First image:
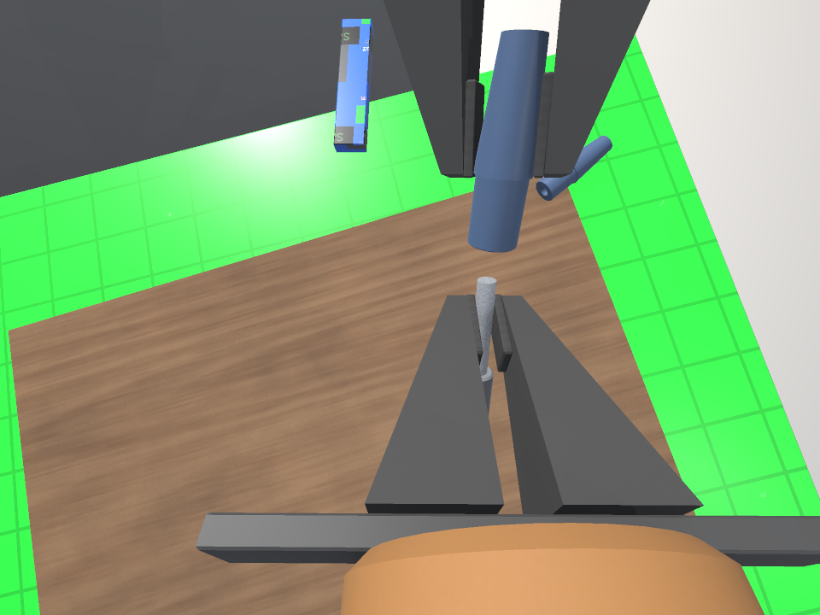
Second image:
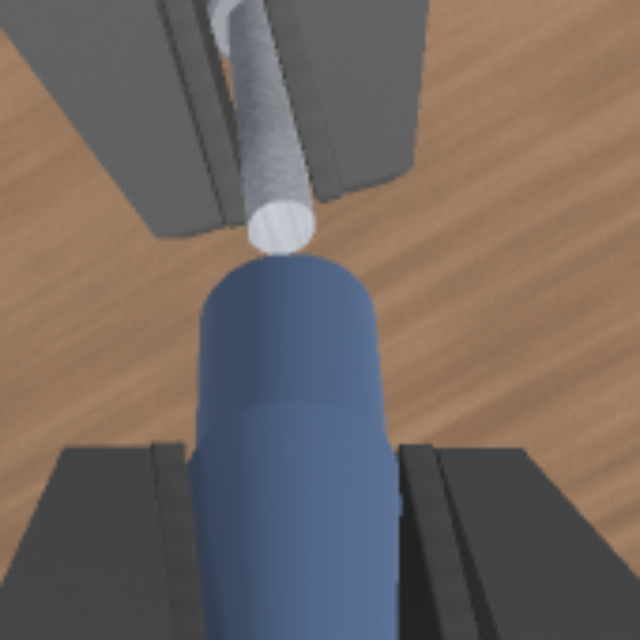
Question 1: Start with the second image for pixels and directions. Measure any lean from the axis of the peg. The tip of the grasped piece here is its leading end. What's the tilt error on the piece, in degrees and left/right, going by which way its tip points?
3° right
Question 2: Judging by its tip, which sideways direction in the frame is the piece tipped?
Right
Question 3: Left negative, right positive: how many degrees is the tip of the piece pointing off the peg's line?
3°
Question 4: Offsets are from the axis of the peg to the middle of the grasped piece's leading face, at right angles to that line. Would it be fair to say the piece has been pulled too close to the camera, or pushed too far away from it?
pushed
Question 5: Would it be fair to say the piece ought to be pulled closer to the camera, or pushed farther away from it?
pulled
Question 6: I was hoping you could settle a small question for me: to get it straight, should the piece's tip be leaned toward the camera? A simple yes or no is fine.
Yes
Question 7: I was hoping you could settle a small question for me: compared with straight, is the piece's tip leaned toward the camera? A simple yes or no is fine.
No
